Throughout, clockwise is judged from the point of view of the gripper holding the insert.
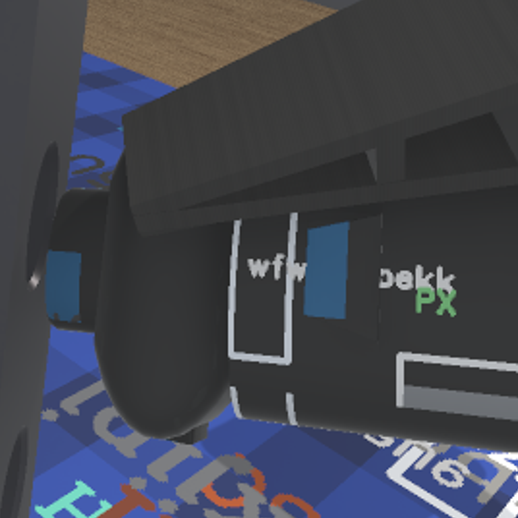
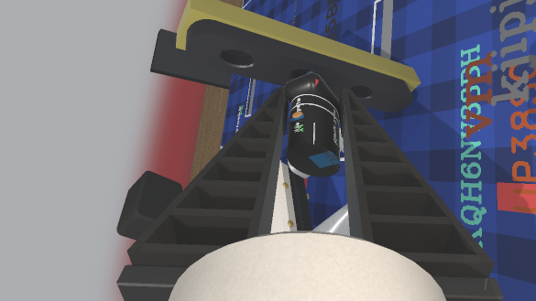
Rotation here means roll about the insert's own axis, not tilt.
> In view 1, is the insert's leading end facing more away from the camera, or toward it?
Away
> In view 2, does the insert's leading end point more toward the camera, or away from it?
Away
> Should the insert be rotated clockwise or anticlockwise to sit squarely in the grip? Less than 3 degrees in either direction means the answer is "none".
Clockwise
